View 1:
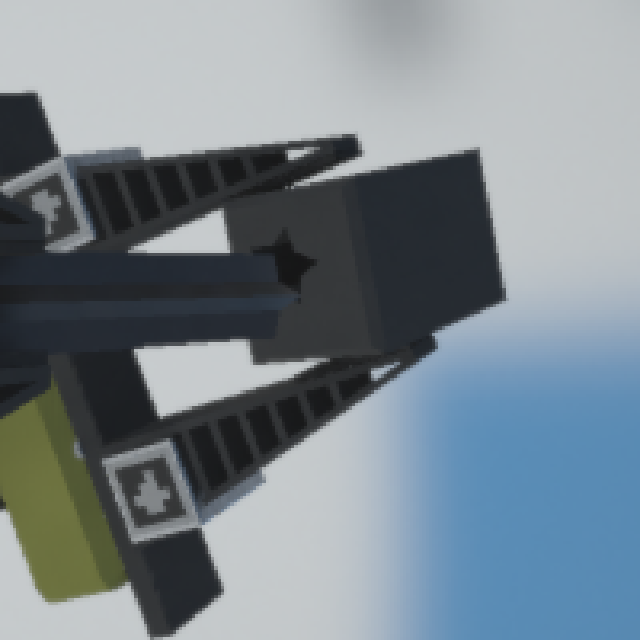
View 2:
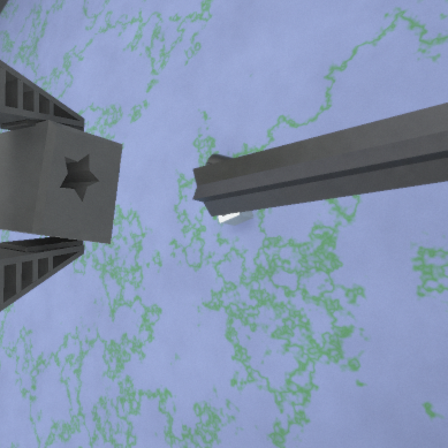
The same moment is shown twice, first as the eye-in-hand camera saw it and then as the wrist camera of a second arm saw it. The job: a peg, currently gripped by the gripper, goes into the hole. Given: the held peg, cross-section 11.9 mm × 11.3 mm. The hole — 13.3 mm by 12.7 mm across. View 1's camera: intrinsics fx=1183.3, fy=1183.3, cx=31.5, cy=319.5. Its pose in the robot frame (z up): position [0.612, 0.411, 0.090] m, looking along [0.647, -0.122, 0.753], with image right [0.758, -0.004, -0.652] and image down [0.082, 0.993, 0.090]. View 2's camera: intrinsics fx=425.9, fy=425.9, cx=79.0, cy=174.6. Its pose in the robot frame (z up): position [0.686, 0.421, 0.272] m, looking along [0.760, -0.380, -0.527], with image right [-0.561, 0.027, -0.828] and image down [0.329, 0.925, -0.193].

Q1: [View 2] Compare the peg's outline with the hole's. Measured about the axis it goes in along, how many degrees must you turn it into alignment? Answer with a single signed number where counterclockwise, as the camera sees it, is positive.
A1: +5 degrees

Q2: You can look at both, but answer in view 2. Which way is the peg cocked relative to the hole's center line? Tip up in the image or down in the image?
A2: down

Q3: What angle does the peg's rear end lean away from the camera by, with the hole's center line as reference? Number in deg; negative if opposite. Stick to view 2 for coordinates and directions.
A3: 2

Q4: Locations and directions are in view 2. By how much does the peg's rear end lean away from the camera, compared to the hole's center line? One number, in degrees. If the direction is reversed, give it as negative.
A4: 2

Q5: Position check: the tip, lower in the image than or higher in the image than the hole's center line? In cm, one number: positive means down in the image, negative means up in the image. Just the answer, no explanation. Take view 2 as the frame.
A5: 0.48

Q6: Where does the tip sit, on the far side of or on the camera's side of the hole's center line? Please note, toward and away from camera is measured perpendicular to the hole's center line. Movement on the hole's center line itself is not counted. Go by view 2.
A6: far side
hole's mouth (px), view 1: (281, 267)
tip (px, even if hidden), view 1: (264, 296)
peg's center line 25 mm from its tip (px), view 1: (153, 299)
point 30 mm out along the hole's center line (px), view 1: (174, 298)
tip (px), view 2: (204, 190)
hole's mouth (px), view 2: (79, 176)
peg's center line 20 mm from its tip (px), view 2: (290, 172)
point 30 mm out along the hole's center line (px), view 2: (165, 169)
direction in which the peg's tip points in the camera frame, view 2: [-0.62, 0.20, 0.76]
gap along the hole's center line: 2.90 cm
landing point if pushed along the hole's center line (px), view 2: (120, 191)
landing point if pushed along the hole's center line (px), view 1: (364, 264)

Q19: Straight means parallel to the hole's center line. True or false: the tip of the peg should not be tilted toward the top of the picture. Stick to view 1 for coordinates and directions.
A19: False
